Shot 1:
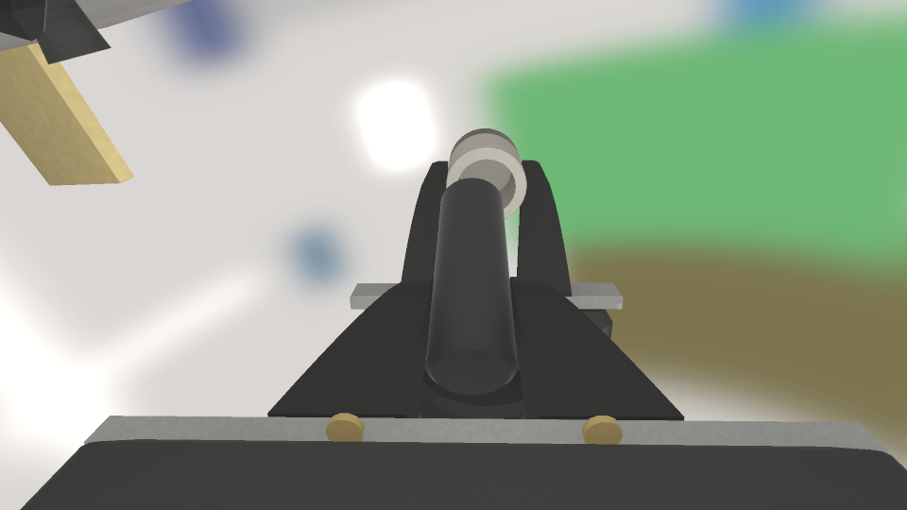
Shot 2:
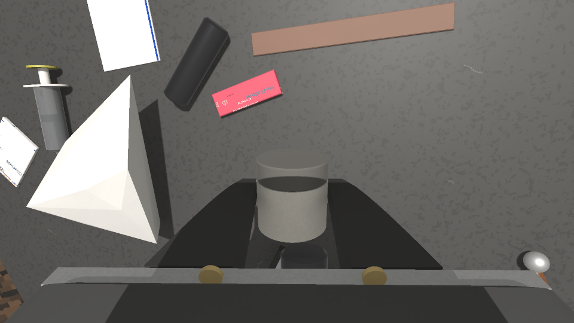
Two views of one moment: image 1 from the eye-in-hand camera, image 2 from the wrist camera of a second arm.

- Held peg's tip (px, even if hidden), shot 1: (471, 201)
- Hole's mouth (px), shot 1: (486, 187)
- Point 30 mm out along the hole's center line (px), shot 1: (489, 224)
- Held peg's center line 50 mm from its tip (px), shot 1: (471, 322)
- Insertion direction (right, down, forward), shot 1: [0.03, -0.48, 0.88]
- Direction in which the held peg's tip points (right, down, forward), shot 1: [0.03, -0.66, 0.75]
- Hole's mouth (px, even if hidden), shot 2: (292, 224)
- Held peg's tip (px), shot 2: (304, 249)
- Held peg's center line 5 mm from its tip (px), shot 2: (304, 261)
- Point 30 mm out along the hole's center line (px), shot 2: (292, 285)
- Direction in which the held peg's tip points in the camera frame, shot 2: [-0.01, -1.00, -0.09]
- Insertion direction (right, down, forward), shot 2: [-0.01, -0.95, -0.30]
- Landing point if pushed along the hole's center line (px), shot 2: (304, 224)
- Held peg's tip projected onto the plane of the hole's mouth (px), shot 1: (471, 188)
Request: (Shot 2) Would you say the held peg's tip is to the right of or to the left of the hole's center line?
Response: Right
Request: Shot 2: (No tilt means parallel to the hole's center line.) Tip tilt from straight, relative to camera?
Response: 12° away from the camera.
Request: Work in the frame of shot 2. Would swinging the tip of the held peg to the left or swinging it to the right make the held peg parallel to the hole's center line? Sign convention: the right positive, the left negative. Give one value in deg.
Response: +1
